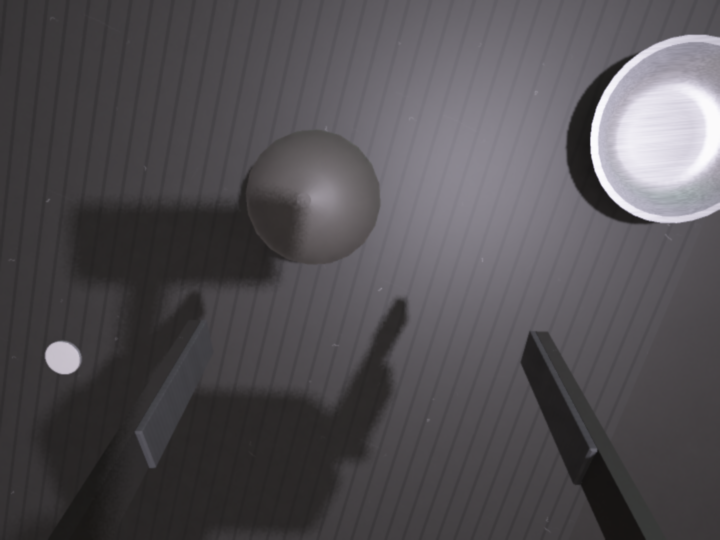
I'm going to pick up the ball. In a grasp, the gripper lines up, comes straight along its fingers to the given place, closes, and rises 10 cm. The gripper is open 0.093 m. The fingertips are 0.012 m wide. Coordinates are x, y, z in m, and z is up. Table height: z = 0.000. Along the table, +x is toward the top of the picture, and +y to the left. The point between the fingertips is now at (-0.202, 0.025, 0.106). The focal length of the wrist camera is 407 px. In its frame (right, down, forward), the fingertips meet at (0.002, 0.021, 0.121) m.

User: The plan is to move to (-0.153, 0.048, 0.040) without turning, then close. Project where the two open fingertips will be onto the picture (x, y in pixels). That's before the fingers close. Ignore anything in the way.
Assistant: (209, 178) and (421, 183)

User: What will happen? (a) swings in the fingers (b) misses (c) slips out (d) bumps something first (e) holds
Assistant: e
